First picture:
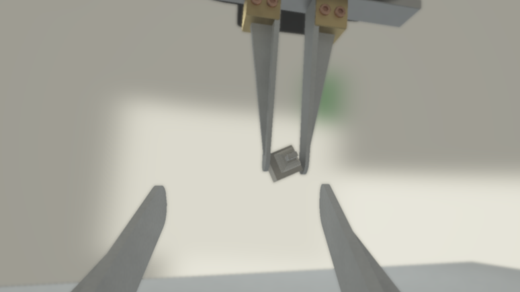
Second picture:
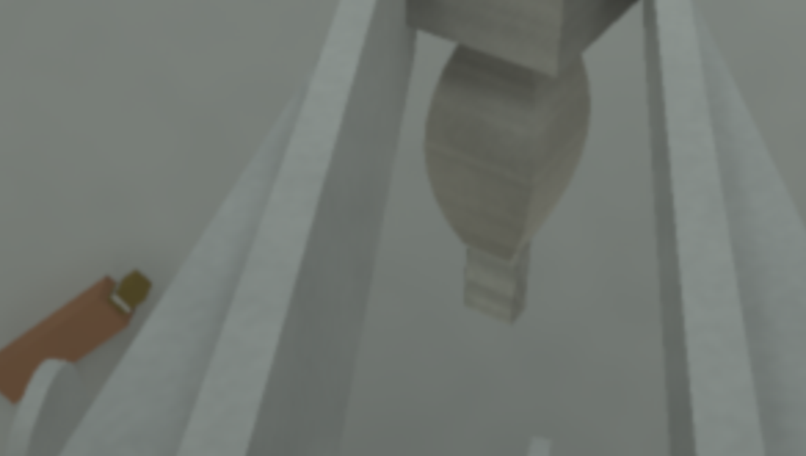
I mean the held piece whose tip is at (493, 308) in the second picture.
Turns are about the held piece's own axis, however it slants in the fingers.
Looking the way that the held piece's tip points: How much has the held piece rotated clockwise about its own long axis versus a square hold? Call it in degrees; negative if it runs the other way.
+27
